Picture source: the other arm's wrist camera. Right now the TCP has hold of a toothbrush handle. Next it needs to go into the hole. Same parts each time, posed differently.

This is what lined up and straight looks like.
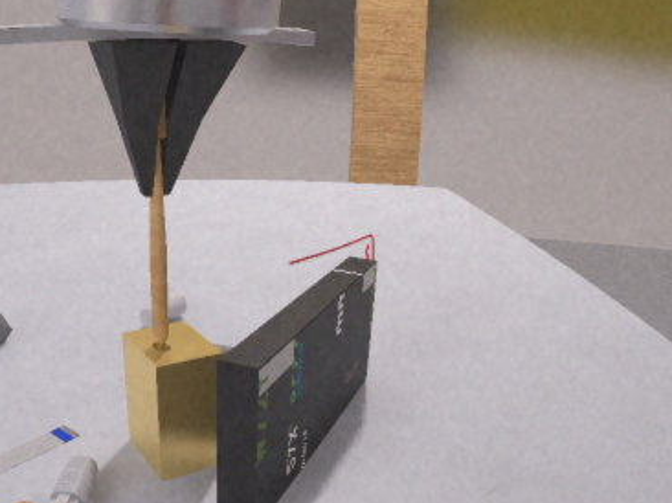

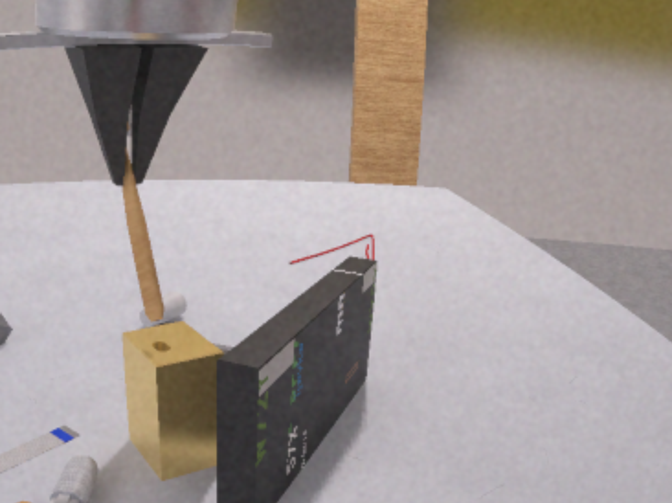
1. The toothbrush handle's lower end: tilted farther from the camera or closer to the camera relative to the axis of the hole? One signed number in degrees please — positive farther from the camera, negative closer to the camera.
-28
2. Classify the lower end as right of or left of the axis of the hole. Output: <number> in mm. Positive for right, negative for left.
-2
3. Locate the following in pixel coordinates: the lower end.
[156, 320]
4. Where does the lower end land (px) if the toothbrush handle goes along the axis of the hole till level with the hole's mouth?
[157, 345]
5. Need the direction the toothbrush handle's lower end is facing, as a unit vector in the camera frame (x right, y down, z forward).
[0.22, 0.97, -0.04]
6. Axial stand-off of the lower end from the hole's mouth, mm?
12 mm

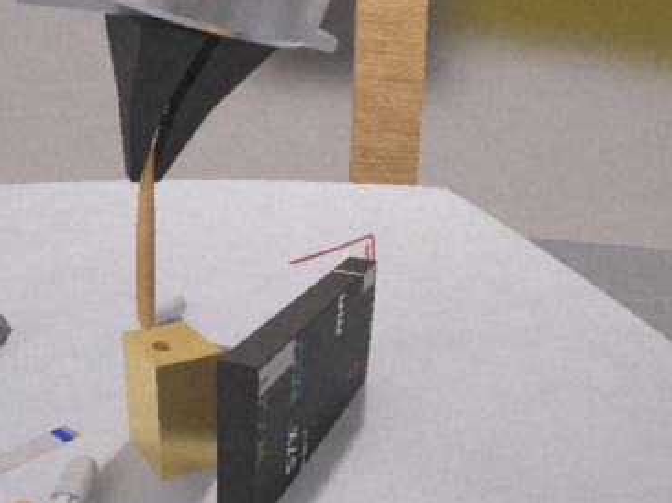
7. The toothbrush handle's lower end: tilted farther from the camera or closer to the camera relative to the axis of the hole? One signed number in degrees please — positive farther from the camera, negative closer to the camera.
7
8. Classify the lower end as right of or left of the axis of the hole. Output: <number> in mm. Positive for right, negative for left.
-6
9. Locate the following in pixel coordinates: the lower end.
[145, 326]
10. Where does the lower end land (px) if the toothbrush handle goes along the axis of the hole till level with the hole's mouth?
[146, 353]
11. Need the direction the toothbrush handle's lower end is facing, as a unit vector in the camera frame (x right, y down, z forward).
[-0.07, 0.85, 0.52]
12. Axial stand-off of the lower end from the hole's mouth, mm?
12 mm

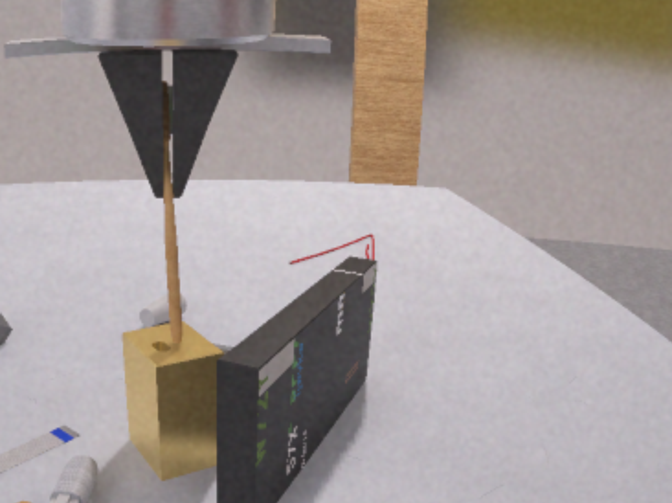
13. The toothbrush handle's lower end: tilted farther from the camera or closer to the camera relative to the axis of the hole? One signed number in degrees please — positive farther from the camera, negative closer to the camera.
-12
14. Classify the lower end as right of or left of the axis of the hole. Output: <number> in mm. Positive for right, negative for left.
7
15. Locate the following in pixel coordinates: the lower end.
[177, 342]
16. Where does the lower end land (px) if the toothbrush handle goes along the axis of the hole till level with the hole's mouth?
[177, 344]
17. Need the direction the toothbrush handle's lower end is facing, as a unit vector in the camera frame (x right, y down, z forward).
[0.04, 0.97, 0.23]
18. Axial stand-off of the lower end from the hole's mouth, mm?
1 mm

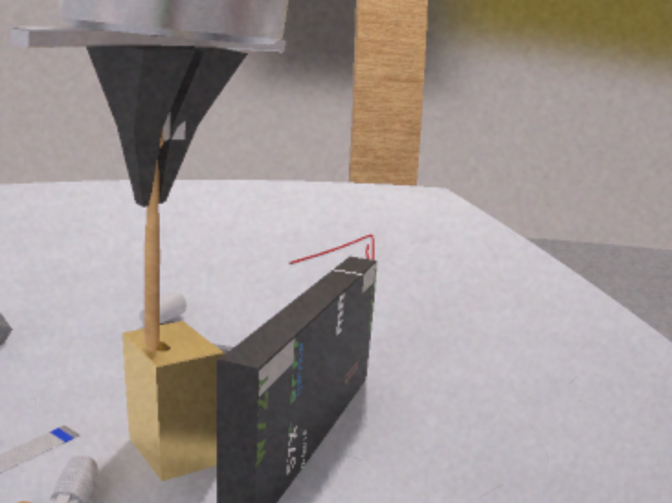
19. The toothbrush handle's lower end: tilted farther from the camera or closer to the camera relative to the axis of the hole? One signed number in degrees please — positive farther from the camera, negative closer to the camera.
1
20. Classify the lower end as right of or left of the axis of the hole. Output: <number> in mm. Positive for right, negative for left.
-4
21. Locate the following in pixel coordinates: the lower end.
[151, 349]
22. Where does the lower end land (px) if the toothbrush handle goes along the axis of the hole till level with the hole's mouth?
[151, 349]
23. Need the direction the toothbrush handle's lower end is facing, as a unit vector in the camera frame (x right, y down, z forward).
[-0.06, 0.90, 0.43]
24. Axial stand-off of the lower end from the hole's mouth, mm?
0 mm

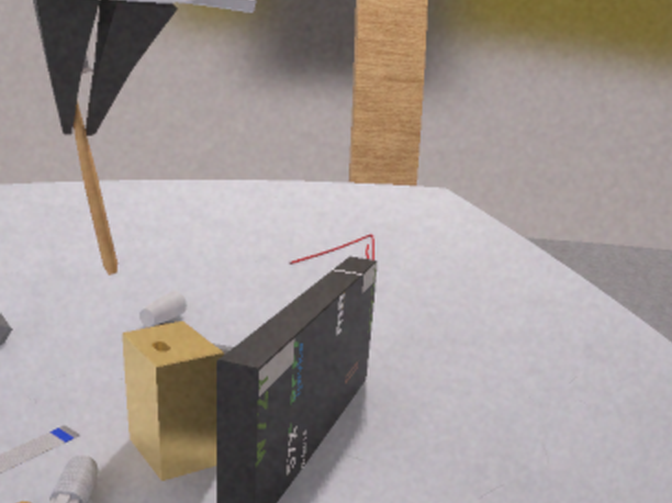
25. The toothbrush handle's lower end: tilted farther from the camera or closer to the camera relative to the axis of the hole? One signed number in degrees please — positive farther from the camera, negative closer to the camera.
-13
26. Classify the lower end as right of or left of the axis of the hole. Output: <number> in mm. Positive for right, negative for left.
-20
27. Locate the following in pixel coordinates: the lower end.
[112, 273]
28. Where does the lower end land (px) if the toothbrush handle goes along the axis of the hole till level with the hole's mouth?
[116, 338]
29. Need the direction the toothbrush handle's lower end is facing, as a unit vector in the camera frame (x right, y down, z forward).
[0.21, 0.95, 0.23]
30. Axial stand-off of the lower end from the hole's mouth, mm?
31 mm

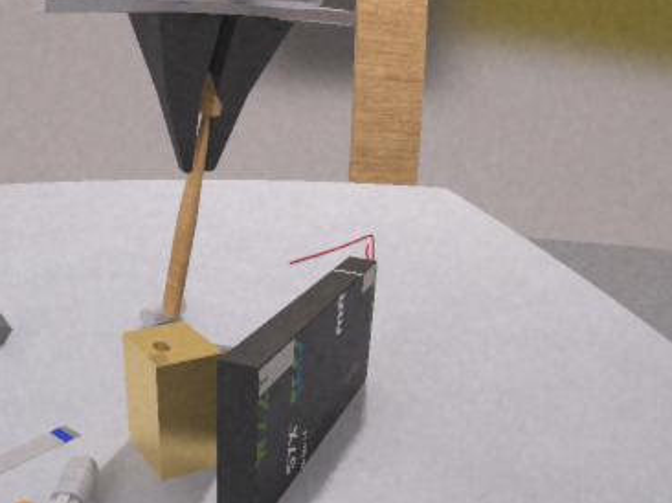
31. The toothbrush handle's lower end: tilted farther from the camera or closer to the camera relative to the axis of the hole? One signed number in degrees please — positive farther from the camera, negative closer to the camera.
2
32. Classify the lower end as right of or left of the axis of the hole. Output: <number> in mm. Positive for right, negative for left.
4
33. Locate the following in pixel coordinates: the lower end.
[169, 315]
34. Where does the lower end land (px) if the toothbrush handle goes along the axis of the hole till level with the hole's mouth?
[170, 344]
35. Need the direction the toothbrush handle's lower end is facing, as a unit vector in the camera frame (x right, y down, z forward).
[-0.20, 0.89, 0.41]
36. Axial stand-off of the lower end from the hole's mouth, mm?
14 mm

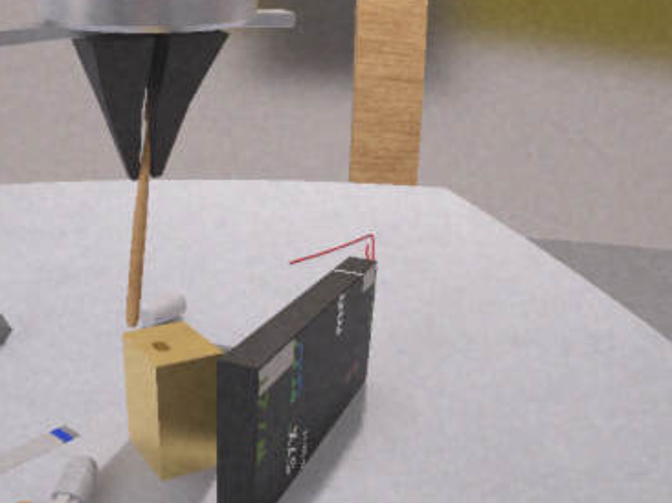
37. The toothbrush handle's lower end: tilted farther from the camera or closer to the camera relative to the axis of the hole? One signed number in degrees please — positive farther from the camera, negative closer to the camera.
-17
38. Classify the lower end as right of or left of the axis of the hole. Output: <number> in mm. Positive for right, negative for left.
-12
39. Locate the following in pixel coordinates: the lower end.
[131, 327]
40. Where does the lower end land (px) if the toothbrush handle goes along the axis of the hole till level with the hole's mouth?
[133, 352]
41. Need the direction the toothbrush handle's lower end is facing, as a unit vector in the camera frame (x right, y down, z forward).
[-0.08, 0.99, 0.12]
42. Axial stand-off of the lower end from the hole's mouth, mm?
12 mm
